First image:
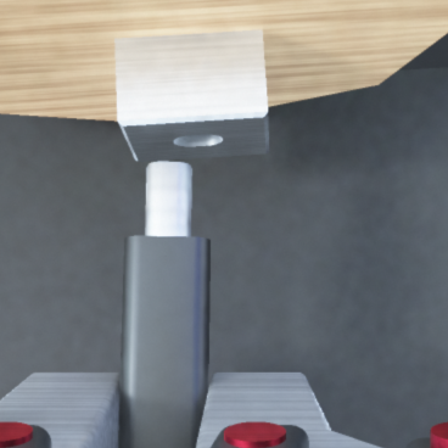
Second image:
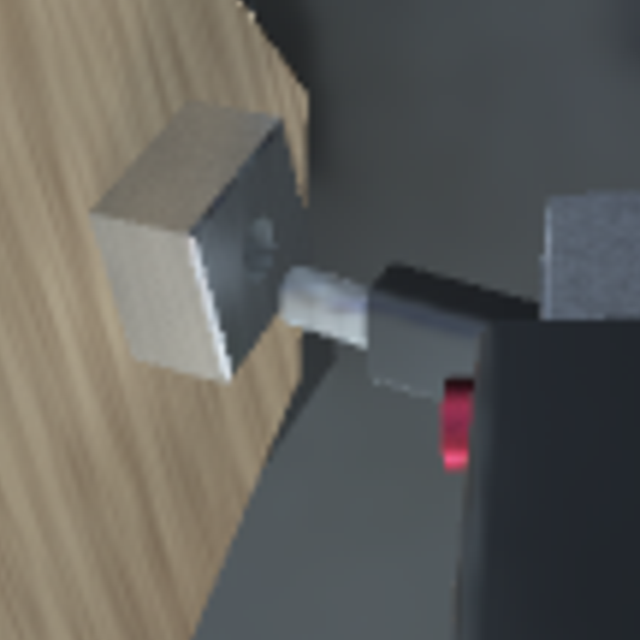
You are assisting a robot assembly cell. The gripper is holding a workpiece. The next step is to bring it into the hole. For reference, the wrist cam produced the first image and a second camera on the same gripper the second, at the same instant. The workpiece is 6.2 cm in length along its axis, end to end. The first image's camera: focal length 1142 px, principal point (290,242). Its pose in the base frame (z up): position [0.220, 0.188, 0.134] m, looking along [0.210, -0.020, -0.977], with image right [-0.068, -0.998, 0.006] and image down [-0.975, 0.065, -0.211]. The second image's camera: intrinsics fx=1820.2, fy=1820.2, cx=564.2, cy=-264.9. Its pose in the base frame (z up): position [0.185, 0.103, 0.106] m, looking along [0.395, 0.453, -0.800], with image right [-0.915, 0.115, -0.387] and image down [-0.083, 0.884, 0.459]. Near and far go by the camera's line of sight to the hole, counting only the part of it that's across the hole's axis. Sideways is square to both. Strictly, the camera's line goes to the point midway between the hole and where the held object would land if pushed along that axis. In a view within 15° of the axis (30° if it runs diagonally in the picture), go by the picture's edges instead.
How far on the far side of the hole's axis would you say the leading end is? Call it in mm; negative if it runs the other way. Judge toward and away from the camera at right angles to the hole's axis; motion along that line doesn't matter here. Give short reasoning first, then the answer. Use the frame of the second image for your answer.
The second image: leading end at (291,293), hole at (258,249)
The first image: leading end at (169,166), hole at (198,140)
Let g be the gap along the axis, d the offset away from the second image's camera, and s the offset downward in the second image
s ≈ 2.5 mm
In the second image it looks 3.1 mm out along the axis: 0.87 g + 0.5 d - 0.01 s = 3.1
In the first image it looks -2.9 mm across the axis (right is positive): -0.72 d - 0.7 s = -2.9
Solving: g = 2.7 mm, d = 1.6 mm
=> 1.6
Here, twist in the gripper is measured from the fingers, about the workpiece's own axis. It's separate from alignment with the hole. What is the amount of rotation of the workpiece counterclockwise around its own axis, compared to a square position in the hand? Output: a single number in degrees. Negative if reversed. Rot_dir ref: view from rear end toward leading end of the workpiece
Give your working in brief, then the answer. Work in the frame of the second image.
Across its leading end, its midline runs from (280,307) to (302,280)
Square in the fingers, that would run from (280,309) to (302,278)
So it's rolled about 5° clockwise
=> -5
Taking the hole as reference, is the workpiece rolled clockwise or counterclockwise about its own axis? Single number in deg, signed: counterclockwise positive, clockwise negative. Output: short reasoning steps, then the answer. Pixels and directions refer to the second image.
Across its leading end, its midline runs from (280,307) to (302,280)
Matched to the hole, that would run from (280,309) to (302,278)
So it's rolled about 5° clockwise
=> -5
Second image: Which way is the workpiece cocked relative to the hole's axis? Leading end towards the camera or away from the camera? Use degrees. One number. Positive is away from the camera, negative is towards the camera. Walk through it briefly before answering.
If it were straight, the workpiece would be seen about 61° from end-on
It's seen about 64° from end-on
Its rear end leans 64 - 61 = 3° away from the camera, so its leading end points towards the camera
=> -3
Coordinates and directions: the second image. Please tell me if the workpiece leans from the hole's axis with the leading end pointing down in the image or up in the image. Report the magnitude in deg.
up, 3°
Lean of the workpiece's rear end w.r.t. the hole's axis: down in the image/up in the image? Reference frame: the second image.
down
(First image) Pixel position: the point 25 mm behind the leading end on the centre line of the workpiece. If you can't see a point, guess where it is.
(163,422)
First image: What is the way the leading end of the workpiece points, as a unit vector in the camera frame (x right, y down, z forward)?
[0.00, -0.98, 0.21]
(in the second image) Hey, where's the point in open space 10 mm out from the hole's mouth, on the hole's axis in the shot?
(377,276)
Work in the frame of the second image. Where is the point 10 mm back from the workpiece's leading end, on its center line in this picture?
(413,329)
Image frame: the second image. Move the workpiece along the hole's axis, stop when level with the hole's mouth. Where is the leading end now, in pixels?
(260,286)
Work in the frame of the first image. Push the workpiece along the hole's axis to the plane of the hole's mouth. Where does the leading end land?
(168,140)
